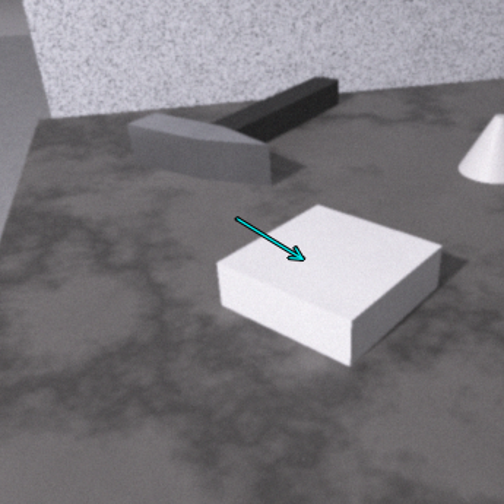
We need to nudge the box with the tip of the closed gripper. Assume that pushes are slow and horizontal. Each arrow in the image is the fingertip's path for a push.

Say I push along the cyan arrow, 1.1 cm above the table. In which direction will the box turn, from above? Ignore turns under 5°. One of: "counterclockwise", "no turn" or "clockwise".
no turn

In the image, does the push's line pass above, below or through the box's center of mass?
Through it

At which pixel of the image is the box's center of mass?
[331, 275]

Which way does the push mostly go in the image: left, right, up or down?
right

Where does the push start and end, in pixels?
From [237, 218] to [302, 258]
